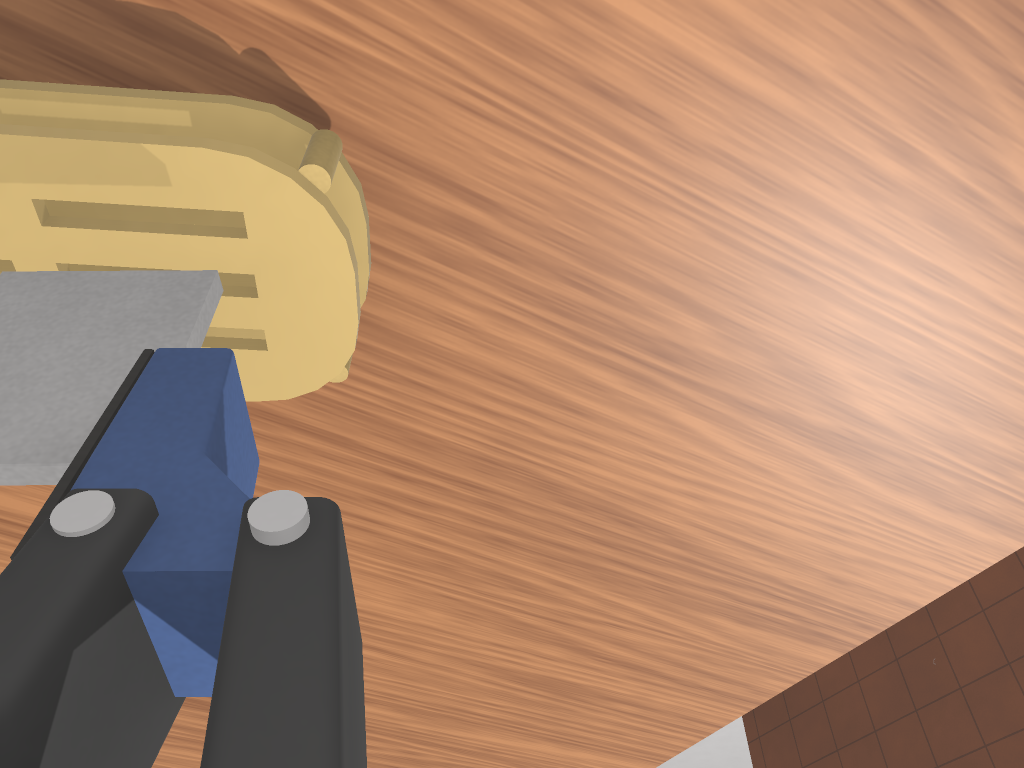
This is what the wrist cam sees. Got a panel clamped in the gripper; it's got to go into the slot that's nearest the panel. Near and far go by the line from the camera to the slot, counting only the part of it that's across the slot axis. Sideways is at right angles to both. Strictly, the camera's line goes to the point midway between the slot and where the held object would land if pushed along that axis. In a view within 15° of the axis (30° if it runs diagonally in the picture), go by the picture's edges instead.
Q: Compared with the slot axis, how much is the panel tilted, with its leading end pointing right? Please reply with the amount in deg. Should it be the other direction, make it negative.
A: -1
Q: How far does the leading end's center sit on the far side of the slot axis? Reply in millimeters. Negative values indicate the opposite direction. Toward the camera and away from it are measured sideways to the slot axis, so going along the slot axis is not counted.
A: 2
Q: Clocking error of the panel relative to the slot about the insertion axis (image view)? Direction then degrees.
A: CCW 4 deg
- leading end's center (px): [115, 280]
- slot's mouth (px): [141, 219]
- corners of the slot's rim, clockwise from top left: [31, 198], [243, 212], [248, 238], [41, 226]
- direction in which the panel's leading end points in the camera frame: [-0.03, -0.69, 0.73]
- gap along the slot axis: 12 mm
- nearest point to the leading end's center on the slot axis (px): [112, 266]
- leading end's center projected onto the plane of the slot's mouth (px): [144, 232]
